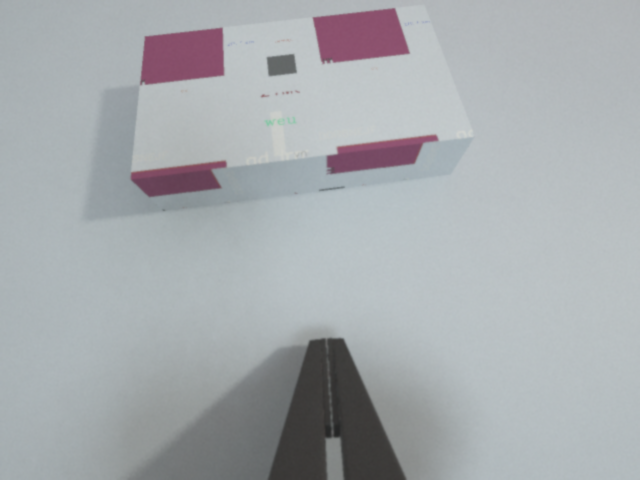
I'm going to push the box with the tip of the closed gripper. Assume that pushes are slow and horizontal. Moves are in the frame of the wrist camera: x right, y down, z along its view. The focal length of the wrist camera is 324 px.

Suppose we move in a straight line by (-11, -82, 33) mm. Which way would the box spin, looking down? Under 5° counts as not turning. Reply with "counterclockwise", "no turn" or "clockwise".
no turn
